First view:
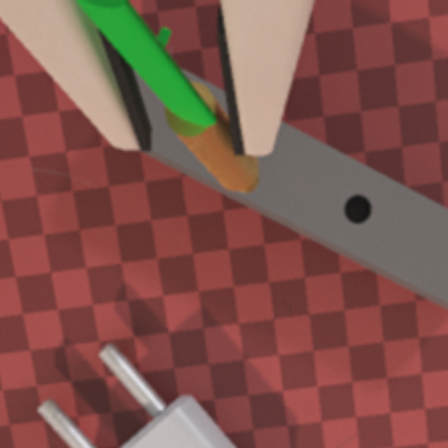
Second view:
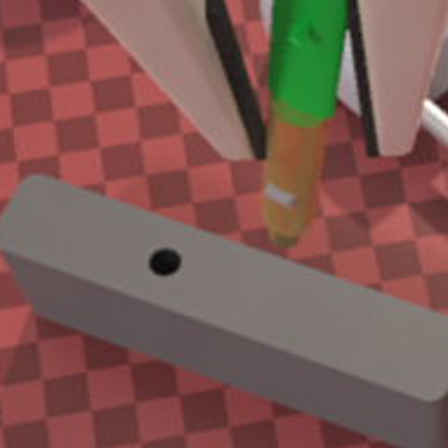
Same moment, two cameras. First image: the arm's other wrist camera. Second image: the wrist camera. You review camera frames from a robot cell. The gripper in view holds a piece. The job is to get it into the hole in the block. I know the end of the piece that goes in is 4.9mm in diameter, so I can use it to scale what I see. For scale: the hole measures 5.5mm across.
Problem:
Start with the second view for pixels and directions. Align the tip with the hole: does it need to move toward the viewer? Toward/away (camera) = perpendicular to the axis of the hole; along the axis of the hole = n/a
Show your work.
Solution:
Tip at [284, 234], hole at [165, 262]
Gap along the axis ≈ 10.9 mm
Pushed straight in, it lands at [293, 275]
Its miss has a component of 46.0 px toward the viewer
Scale that way ≈ 5.05 px/mm
Offset = 46.0 / 5.05 = 9.1 mm
So: no
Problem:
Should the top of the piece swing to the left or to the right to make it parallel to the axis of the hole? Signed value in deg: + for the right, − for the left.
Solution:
-8
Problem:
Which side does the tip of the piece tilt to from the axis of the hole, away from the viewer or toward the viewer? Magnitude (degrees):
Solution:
away, 12 deg
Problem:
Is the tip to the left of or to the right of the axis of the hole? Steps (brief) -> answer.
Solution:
Tip at [284, 234], hole at [165, 262]
Gap along the axis ≈ 10.9 mm
Pushed straight in, it lands at [293, 275]
Its miss has a component of 119.4 px to the right
Scale that way ≈ 5.87 px/mm
Offset = 119.4 / 5.87 = 20.3 mm
So: right
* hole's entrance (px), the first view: [357, 209]
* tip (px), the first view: [247, 180]
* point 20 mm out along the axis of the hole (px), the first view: [363, 198]
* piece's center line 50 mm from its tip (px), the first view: [161, 74]
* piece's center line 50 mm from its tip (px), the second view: [308, 31]
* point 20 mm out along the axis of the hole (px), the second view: [134, 182]
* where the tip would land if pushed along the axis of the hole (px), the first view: [250, 186]
